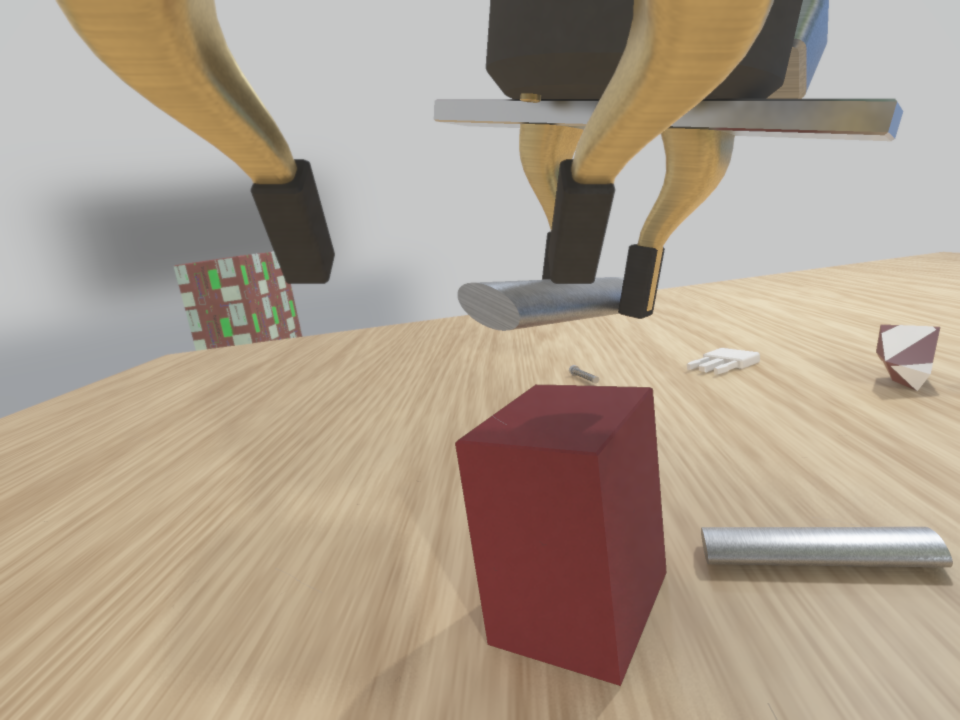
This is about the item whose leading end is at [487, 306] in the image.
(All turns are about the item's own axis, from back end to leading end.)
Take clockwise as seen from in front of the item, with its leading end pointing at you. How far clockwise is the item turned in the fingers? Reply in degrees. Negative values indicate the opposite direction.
9

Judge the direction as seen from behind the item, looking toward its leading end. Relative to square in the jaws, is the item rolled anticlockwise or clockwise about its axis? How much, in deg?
Anticlockwise, 9 degrees

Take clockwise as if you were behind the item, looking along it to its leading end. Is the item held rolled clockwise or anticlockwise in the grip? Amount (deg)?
Anticlockwise, 9 degrees

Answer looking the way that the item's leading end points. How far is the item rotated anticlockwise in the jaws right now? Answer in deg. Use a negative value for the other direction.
9
